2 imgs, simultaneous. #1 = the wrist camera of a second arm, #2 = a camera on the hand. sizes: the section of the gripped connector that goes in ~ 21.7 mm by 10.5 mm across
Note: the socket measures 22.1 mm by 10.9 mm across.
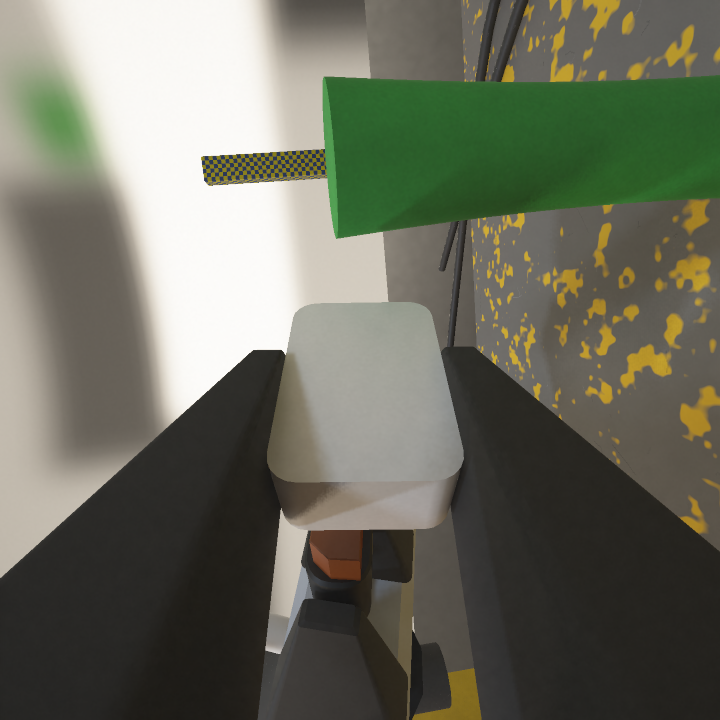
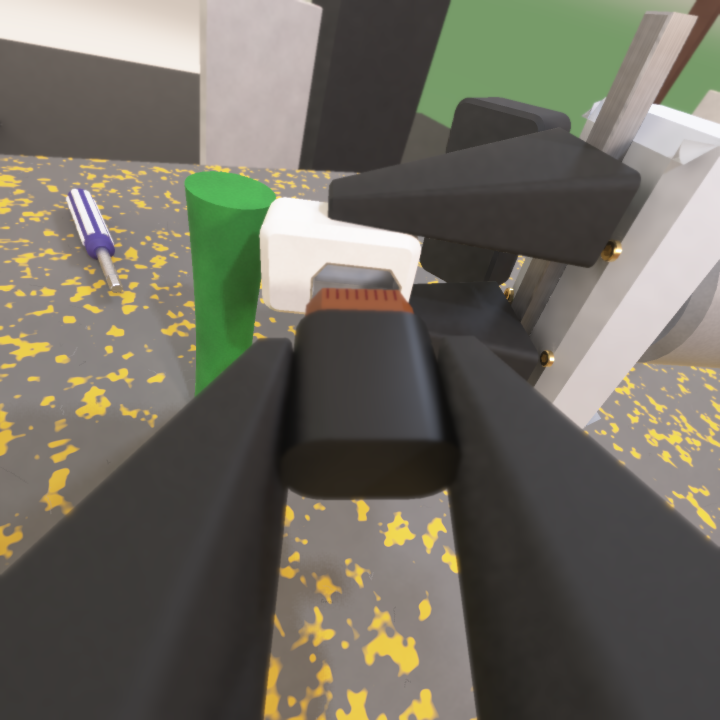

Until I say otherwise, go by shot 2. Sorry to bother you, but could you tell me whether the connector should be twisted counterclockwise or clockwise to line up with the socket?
Clockwise
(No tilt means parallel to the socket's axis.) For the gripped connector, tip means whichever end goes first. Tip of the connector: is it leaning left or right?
Left.
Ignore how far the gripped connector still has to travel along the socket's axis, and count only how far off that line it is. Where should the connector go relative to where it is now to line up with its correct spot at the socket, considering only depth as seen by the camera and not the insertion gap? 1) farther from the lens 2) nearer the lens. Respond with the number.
1
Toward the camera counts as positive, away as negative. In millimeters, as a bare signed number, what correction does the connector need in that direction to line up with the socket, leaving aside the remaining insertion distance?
-7.0
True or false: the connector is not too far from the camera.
True
